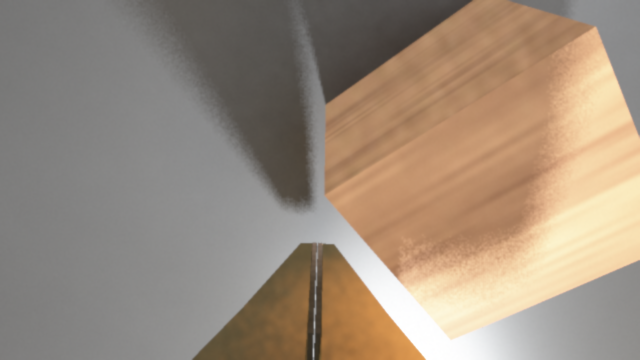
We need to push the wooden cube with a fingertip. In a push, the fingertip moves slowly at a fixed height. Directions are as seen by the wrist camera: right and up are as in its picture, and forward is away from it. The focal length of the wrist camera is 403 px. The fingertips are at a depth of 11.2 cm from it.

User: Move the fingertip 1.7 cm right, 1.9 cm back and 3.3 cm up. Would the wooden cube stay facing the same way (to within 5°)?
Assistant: No.

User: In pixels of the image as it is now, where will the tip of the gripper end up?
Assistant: (388, 140)
